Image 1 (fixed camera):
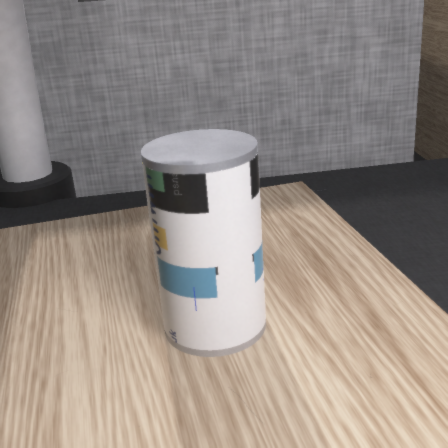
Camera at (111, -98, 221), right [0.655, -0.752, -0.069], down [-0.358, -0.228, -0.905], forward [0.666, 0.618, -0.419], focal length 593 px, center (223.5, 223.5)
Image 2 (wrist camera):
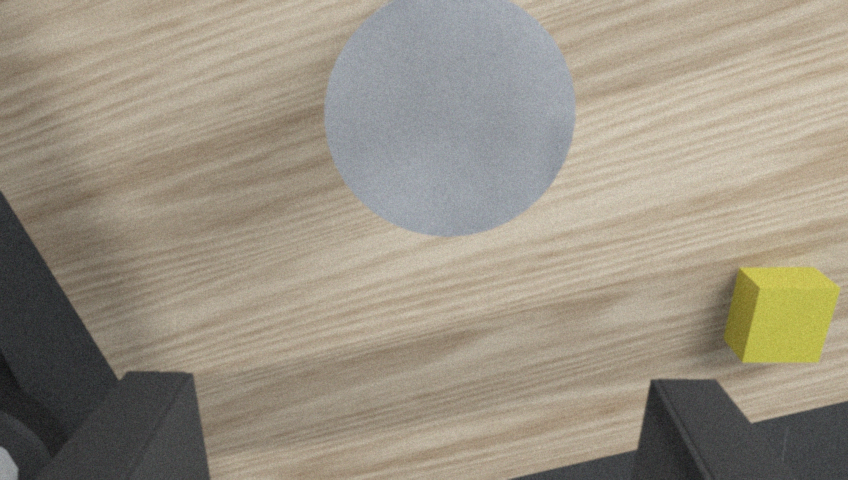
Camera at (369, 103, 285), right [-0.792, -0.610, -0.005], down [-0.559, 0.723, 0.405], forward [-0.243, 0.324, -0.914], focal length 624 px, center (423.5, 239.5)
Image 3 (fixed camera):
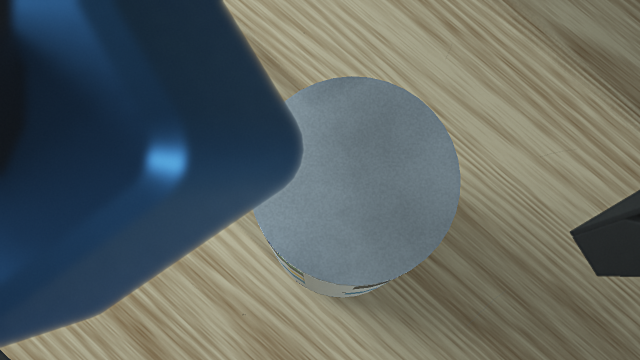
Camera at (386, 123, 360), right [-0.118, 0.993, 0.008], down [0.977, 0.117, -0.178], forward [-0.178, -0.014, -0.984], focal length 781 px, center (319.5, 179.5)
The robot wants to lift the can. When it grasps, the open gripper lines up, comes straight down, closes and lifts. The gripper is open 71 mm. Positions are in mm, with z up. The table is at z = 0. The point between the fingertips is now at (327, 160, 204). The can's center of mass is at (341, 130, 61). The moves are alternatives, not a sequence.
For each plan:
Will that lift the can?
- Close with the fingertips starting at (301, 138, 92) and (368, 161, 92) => Yes.
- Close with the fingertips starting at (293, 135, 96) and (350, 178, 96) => No.
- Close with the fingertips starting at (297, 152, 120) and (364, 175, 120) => No.
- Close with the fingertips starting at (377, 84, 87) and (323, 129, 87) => No.
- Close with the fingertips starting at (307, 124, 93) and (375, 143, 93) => Yes.
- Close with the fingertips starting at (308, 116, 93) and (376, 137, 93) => Yes.
